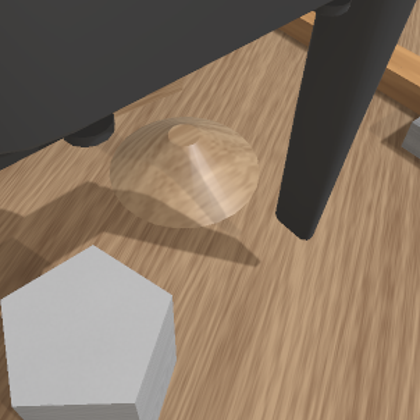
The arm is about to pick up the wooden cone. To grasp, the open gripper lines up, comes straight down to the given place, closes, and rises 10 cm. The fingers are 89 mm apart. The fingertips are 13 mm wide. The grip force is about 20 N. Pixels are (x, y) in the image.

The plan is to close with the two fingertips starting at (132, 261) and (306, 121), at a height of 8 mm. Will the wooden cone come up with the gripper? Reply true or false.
false
